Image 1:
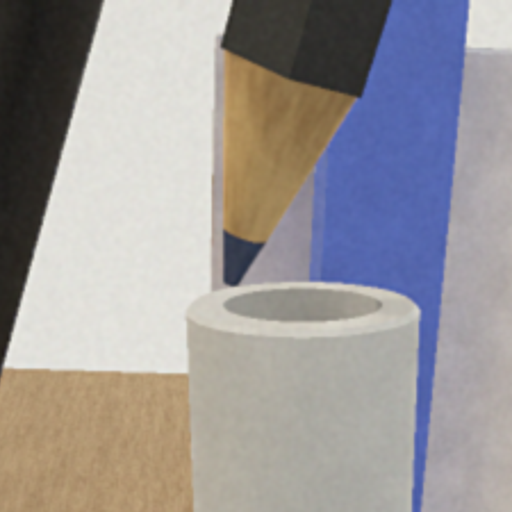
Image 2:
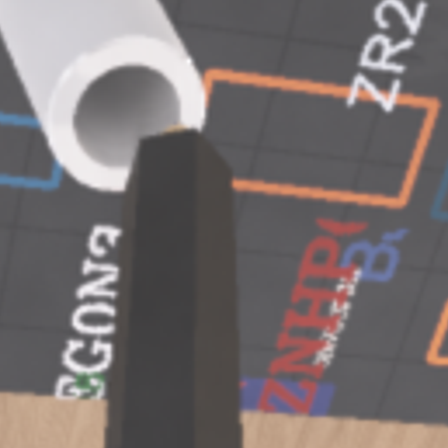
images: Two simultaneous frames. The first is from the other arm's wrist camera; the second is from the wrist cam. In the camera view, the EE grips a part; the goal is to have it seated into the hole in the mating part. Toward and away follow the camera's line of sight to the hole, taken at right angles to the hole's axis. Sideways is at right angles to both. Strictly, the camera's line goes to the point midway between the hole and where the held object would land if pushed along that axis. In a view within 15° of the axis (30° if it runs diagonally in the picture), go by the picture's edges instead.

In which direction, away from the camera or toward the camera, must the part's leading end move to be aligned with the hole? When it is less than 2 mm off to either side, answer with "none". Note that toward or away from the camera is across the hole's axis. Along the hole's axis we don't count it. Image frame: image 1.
none

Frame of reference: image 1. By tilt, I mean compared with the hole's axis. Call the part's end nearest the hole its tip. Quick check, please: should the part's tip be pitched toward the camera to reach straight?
Yes

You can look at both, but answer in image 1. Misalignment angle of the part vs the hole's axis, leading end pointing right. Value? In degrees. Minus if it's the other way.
-17.7

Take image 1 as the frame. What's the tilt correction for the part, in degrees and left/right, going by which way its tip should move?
17.7° right

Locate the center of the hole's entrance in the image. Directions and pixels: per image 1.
(302, 304)

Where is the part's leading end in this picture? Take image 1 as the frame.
(230, 283)

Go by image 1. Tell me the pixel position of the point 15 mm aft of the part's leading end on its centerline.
(295, 60)

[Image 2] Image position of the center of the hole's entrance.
(127, 117)

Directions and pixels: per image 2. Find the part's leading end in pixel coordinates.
(179, 127)

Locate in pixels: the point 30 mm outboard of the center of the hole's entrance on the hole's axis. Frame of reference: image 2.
(207, 280)

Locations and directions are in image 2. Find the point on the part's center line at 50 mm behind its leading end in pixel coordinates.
(174, 335)

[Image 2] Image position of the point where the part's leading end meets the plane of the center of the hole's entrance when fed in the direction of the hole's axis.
(175, 120)

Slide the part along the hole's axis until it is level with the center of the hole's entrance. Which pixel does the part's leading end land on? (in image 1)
(230, 306)

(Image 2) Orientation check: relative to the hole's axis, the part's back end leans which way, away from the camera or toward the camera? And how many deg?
toward, 16.0 deg

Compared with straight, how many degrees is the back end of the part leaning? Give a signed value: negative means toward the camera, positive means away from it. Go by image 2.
-16.0°

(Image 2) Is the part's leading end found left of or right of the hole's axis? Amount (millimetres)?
right, 4 mm

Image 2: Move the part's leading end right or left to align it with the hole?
left
